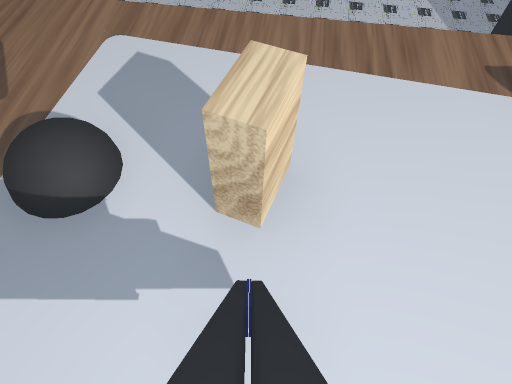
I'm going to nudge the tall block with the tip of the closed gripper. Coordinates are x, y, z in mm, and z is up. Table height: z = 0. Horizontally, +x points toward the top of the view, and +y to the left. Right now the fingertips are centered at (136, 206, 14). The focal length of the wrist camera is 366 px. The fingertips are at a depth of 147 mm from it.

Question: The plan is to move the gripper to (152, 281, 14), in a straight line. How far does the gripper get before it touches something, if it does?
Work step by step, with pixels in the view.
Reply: Path of the gripper's tip: (248, 292) to (69, 255)
Height above the table: 14 mm to 14 mm
Nothing is in the way.
Answer: All the way

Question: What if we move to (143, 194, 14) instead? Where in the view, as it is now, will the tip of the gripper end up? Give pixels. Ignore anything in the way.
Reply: (276, 275)

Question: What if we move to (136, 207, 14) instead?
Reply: (245, 292)

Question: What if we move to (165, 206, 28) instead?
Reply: (249, 212)

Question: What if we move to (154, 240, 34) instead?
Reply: (158, 229)

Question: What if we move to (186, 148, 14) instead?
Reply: (371, 190)
